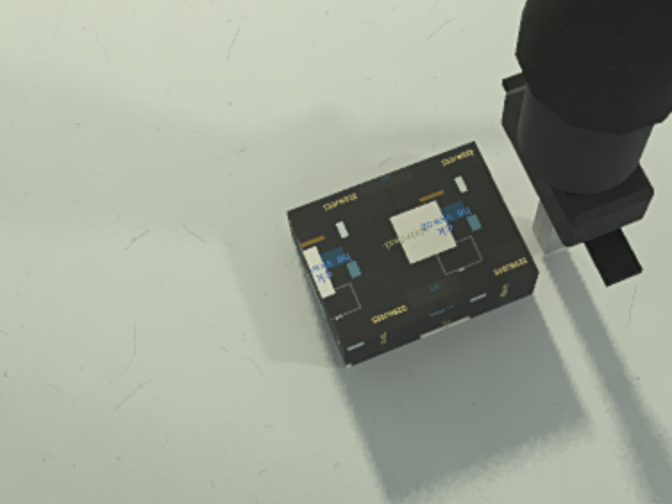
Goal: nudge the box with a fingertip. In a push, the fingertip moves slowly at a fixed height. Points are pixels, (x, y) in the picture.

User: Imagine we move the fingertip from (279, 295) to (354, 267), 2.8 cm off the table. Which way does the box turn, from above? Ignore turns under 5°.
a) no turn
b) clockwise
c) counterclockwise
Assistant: a
